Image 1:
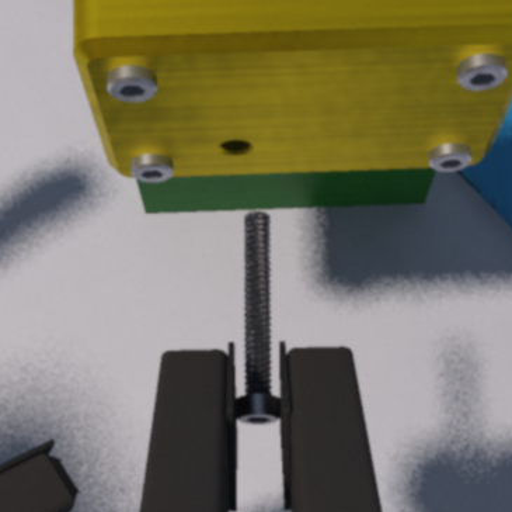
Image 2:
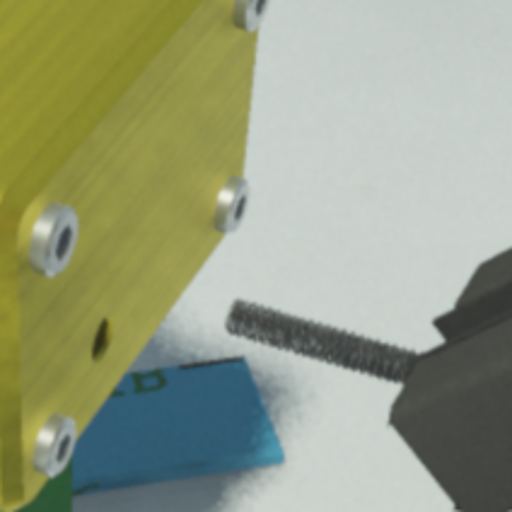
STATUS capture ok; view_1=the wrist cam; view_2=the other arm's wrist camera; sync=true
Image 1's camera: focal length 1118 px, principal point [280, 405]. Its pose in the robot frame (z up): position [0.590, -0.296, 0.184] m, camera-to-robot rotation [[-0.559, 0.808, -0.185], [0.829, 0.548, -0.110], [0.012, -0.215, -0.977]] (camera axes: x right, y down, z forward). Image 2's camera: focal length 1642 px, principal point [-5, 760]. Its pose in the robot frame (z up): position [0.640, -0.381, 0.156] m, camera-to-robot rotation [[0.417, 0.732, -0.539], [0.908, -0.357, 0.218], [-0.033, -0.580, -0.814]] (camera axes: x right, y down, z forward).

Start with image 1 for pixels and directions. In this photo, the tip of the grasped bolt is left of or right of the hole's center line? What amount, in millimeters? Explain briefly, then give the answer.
Tip at [257, 216], hole at [235, 147]
Gap along the axis ≈ 10.3 mm
Pushed straight in, it lands at [253, 128]
Its miss has a component of 18.5 px right
Scale that way ≈ 8.85 px/mm
Offset = 18.5 / 8.85 = 2.1 mm
So: 2.1 mm right

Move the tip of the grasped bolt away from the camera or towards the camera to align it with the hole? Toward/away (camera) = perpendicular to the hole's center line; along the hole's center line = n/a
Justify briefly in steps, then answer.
Image 1: tip at [257, 216], hole at [235, 147]
Image 2: tip at [232, 315], hole at [102, 338]
Let g be the gap along the axis, d the offset away from image 1's camera, and s the offset to the right in image 1
s ≈ 2.1 mm
In image 1 it looks 7.3 mm out along the axis: 0.9 g + 0.43 d = 7.3
In image 2 it looks -4.8 mm across the axis (down is positive): 0.73 d - 0.68 s = -4.8
Solving: g = 10.3 mm, d = -4.6 mm
So: Away

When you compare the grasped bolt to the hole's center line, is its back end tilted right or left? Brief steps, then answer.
Tip at [257, 216]
20 mm back along its center line: [258, 393]
If it were straight, that would be at [264, 395]
The difference has a component of 6.4 px left
At about 9.55 px/mm, that's 6.4 / 9.55 = 0.7 mm
Its back end leans asin(0.7 / 20) = 2° that way, so its tip points right
So: Left

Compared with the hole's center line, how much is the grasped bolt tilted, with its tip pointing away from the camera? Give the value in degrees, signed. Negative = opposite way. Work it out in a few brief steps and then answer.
If it were straight, the grasped bolt would be seen about 68° from end-on
It's seen about 65° from end-on
Its back end leans 68 - 65 = 3° towards the camera, so its tip points away from the camera
So: 3
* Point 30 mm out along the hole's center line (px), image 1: [245, 403]
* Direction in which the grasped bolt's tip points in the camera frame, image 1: [-0.01, -0.96, 0.27]
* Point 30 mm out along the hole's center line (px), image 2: [450, 454]
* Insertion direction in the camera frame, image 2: [-0.88, -0.38, 0.30]
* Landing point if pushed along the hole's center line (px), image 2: [115, 278]

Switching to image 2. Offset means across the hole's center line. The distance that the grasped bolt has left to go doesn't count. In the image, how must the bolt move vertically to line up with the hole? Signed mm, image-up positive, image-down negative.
-4.9 mm
